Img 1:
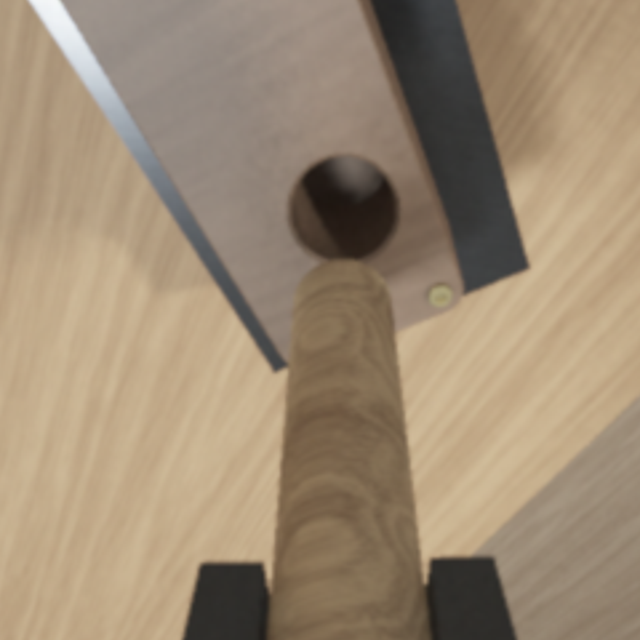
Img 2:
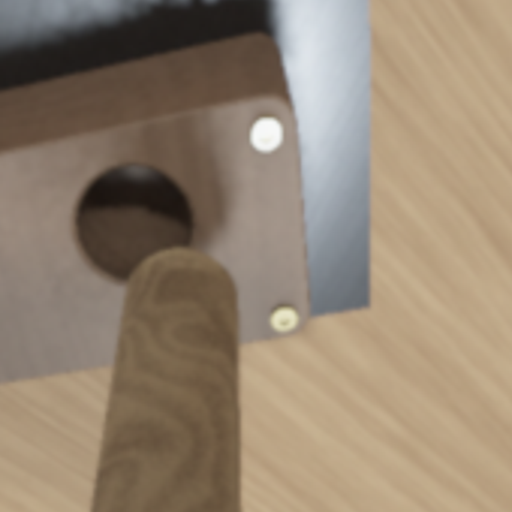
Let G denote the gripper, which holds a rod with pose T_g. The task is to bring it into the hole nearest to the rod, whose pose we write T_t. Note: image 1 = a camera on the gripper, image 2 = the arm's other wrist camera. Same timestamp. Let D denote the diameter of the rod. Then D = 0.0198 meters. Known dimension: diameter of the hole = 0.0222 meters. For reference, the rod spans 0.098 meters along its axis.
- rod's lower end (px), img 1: (342, 307)
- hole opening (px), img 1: (343, 214)
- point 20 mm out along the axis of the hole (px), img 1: (344, 261)
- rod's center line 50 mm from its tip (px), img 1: (345, 474)
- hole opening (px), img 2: (134, 229)
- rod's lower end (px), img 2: (181, 303)
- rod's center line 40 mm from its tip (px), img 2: (170, 457)
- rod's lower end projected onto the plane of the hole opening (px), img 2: (181, 243)
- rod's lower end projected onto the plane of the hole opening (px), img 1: (341, 256)
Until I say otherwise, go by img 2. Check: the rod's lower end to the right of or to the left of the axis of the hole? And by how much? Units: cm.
right, 0.90 cm
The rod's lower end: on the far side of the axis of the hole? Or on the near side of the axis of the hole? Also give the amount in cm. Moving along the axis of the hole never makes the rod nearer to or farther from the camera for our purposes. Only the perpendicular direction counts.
far side, 0.22 cm
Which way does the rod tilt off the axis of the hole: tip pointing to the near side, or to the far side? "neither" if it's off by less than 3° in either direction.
neither
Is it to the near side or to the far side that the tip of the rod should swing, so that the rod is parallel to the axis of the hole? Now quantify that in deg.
0°
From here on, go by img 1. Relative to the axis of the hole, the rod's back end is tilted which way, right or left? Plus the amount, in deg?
0°
